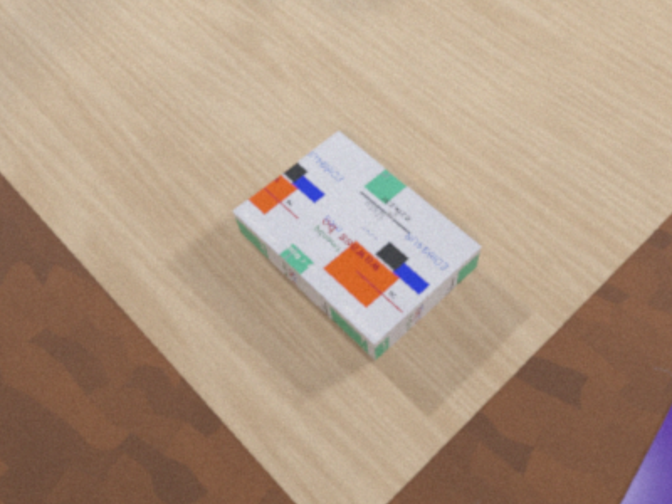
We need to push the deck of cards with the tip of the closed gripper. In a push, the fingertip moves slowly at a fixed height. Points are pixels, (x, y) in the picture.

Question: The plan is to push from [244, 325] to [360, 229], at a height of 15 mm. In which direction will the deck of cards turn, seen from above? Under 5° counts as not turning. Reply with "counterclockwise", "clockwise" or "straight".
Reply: straight
